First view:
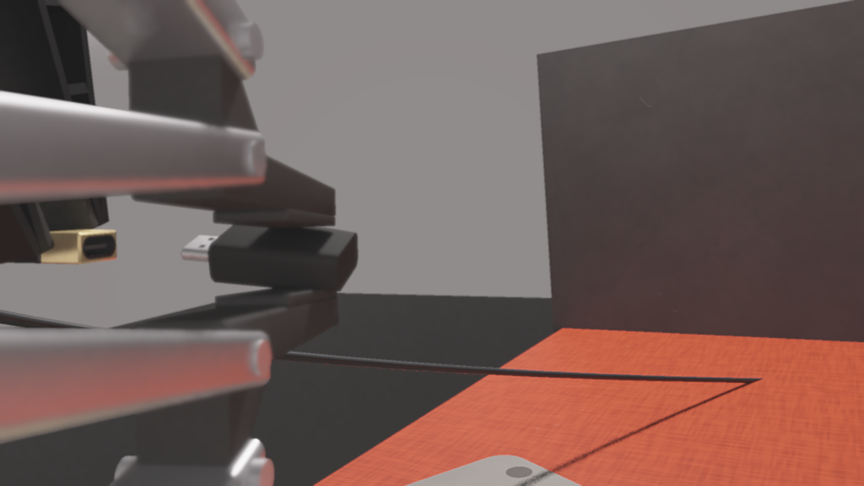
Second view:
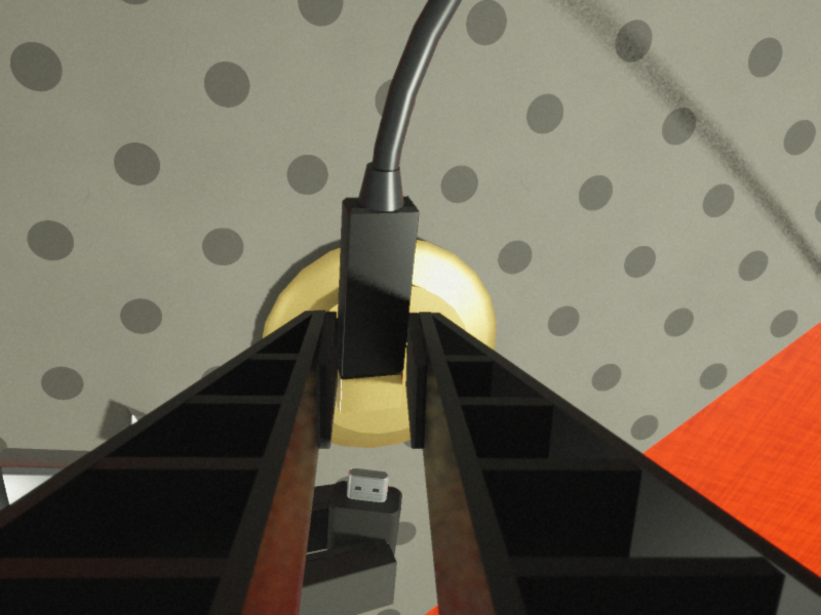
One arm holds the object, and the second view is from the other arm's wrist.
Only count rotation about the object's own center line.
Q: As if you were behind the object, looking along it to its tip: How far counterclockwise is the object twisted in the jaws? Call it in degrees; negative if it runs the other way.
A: 22.8
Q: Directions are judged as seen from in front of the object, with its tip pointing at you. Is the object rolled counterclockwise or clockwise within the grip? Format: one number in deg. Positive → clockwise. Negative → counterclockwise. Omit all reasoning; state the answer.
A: 22.8
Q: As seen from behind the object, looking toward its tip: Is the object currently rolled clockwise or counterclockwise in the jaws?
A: counterclockwise
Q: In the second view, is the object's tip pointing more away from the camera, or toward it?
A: toward
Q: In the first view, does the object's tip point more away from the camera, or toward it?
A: away
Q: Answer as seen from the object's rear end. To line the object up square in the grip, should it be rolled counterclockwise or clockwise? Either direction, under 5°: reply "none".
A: clockwise
